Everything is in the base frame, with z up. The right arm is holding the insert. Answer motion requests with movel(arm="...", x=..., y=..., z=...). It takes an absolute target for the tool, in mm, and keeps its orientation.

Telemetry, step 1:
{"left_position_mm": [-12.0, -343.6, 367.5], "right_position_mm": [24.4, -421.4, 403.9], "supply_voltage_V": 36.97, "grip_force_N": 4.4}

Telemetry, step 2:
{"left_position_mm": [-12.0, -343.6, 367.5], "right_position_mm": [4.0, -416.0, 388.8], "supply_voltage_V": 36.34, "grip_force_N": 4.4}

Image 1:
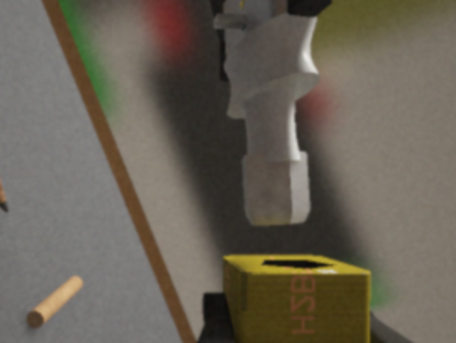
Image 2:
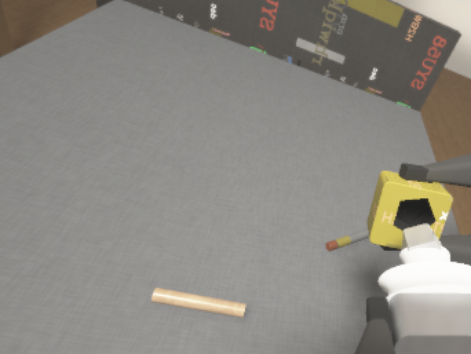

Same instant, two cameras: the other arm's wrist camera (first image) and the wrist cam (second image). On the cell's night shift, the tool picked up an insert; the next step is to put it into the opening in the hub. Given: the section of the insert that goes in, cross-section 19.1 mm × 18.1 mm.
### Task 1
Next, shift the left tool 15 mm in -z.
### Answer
movel(arm="left", x=-12.0, y=-343.6, z=352.5)
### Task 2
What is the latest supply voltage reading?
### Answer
36.34 V
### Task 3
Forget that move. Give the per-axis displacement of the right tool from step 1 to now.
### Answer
[-20.4, 5.4, -15.1]
